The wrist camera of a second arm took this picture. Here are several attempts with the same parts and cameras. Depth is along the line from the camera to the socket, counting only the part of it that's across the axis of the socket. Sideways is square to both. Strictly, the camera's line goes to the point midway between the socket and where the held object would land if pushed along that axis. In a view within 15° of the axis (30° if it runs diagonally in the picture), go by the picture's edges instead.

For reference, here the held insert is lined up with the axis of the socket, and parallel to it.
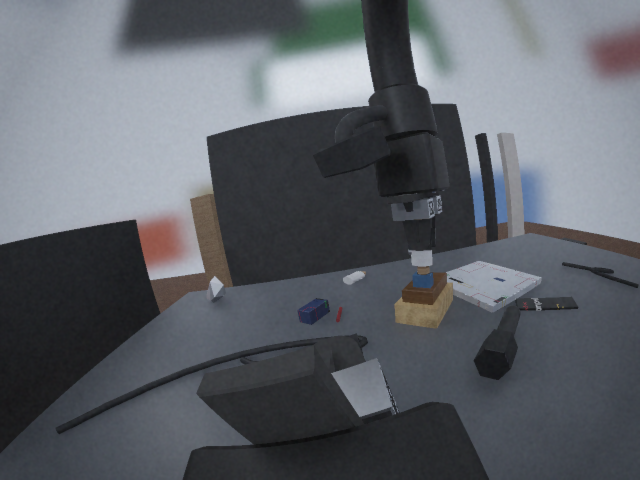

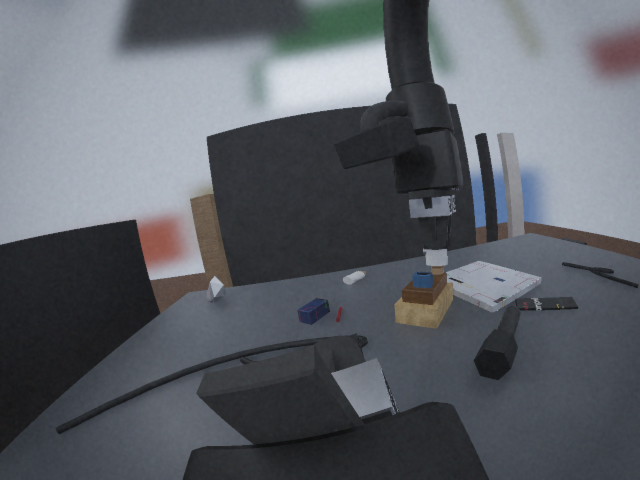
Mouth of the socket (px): (422, 273)

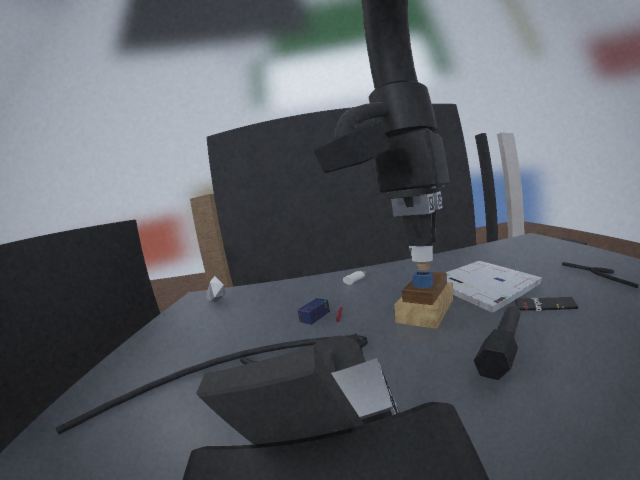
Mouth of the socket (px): (422, 273)

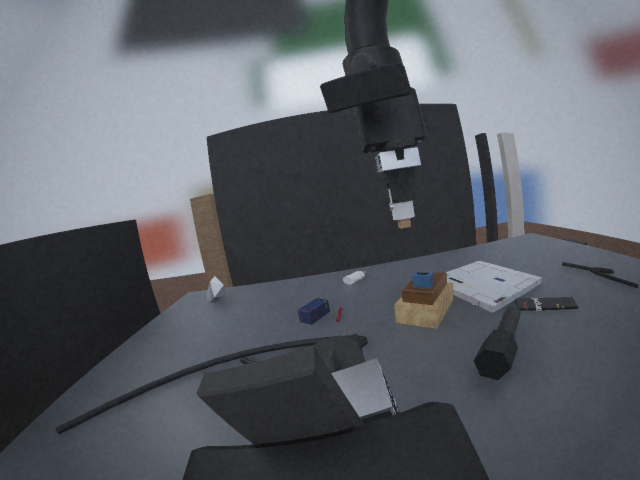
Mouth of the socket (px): (422, 273)

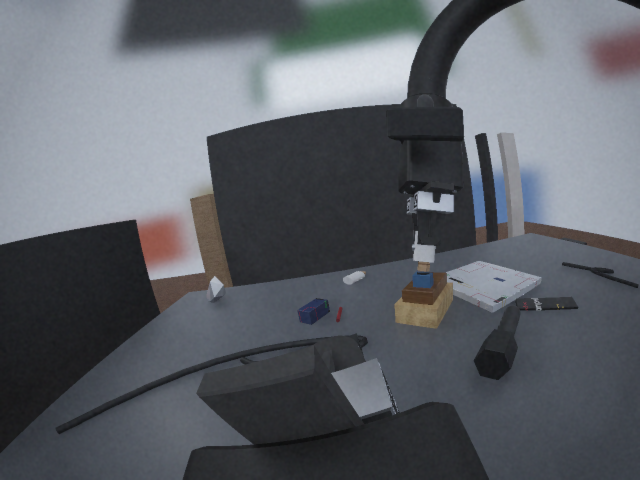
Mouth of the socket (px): (422, 273)

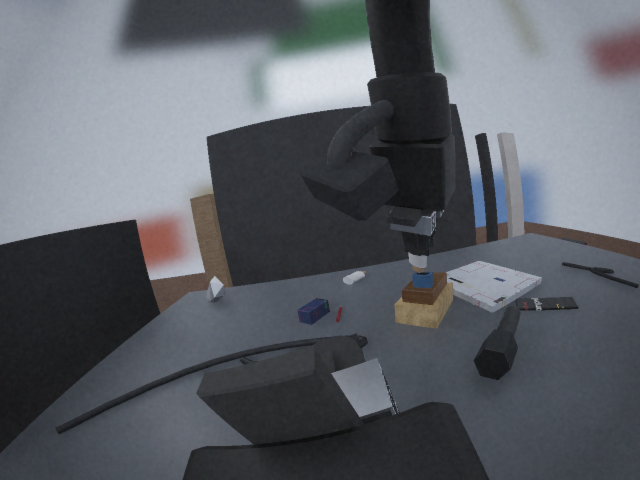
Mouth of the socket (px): (422, 273)
